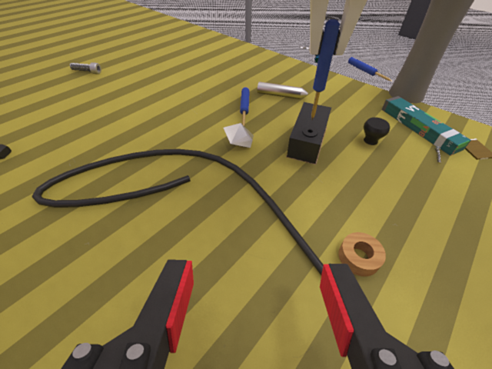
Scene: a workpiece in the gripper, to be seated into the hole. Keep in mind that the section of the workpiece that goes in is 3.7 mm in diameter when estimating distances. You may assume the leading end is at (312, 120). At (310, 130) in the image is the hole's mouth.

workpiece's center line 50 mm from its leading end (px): (323, 68)
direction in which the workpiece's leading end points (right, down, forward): [-0.02, 0.70, 0.72]
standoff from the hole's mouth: 10 mm
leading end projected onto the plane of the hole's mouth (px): (310, 128)

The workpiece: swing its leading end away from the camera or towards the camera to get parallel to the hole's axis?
away

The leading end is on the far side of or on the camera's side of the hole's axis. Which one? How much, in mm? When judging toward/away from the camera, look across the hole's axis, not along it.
far side, 4 mm

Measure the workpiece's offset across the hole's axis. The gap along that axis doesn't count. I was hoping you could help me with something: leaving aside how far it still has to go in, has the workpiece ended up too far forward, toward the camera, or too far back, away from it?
back

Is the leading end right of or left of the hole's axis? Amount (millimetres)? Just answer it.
left, 1 mm
